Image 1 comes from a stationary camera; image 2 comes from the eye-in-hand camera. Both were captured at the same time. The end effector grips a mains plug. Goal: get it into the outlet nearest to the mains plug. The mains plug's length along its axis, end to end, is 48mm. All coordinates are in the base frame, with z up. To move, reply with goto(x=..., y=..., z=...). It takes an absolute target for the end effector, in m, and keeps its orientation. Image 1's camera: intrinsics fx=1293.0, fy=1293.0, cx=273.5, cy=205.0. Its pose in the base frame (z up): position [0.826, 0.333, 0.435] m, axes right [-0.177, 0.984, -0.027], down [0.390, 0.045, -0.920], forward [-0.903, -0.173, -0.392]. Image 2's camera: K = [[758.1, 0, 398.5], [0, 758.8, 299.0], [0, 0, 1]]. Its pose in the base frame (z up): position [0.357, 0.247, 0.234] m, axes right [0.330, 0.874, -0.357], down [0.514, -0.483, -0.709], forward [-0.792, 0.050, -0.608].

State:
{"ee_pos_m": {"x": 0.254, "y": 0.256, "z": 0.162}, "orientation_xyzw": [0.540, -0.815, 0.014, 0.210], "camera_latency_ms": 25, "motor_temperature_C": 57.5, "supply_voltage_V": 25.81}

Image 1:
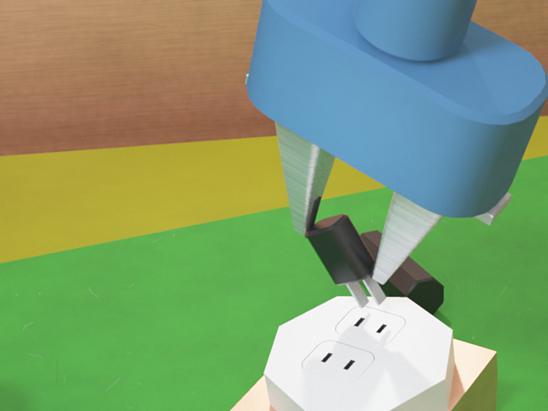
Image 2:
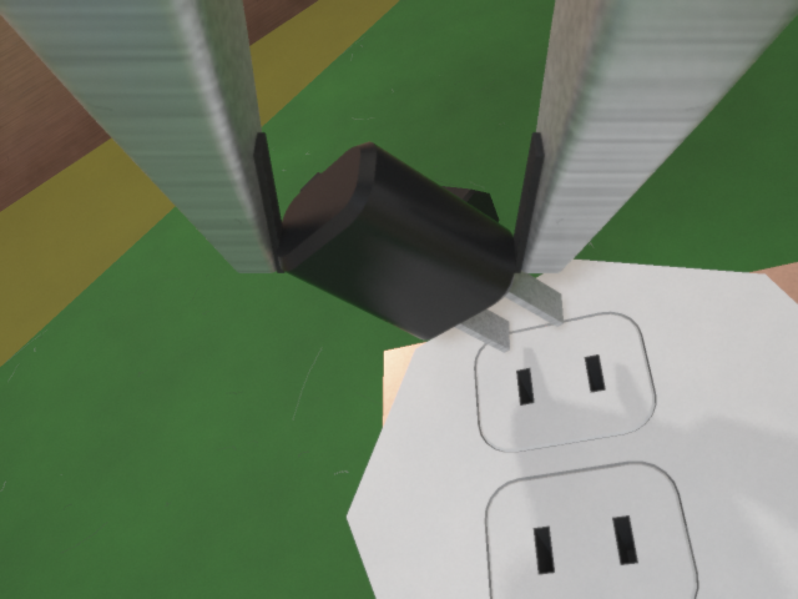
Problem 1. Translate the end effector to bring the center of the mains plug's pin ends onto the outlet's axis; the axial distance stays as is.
goto(x=0.263, y=0.255, z=0.160)

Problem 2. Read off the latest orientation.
[0.540, -0.815, 0.014, 0.210]
